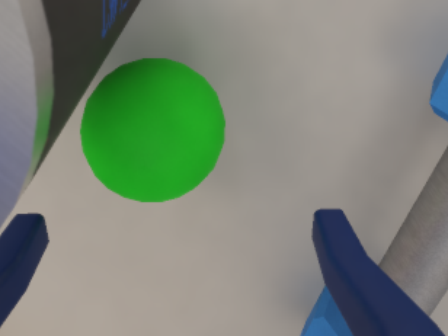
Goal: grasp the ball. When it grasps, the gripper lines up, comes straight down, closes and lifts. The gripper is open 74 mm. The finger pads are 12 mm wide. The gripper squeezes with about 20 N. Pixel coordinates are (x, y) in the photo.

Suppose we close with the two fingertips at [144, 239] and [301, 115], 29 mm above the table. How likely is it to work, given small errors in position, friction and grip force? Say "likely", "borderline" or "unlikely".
unlikely
